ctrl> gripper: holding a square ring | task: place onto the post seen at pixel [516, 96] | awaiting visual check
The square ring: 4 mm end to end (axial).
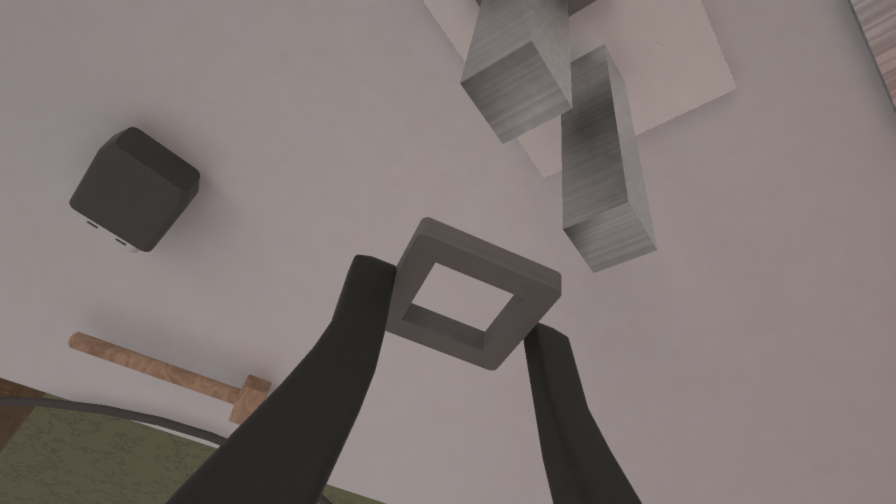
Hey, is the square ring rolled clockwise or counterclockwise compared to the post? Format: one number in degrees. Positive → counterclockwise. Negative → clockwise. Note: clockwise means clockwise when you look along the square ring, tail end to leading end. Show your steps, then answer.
Across its leading end, its midline runs from (397, 263) to (527, 316)
Matched to the post, that would run from (421, 242) to (501, 332)
So it's rolled about 31° counterclockwise
Answer: +31
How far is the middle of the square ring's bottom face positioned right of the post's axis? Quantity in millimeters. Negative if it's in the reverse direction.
-3.4
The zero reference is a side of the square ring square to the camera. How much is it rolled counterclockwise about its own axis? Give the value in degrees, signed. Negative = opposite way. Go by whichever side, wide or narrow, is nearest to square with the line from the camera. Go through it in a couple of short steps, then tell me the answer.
Across its leading end, its midline runs from (397, 263) to (527, 316)
Square to the camera, that would run from (393, 278) to (534, 302)
So it's rolled about 18° clockwise
Answer: -18
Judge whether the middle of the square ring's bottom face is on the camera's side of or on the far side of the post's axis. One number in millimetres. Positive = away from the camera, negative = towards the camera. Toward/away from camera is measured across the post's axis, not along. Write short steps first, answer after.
Leading end at (463, 290), post at (516, 96)
Gap along the axis ≈ 1.9 mm
Pushed straight on, it lands at (465, 282)
Its miss has a component of 187.7 px away from the camera
Scale that way ≈ 5.51 px/mm
Offset = 187.7 / 5.51 = 34.1 mm
Answer: +34.1
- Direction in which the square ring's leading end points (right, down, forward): [0.14, -0.67, 0.73]
